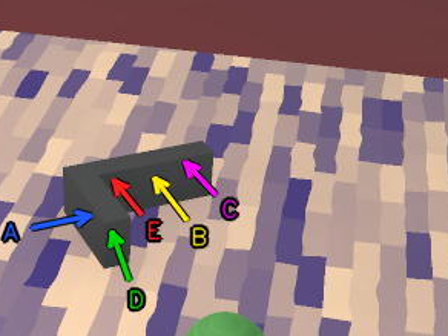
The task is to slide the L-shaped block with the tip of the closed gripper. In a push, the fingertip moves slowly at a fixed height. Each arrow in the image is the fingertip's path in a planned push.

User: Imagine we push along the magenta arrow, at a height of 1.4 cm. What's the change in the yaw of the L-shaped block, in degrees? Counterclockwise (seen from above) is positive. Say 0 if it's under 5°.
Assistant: 24
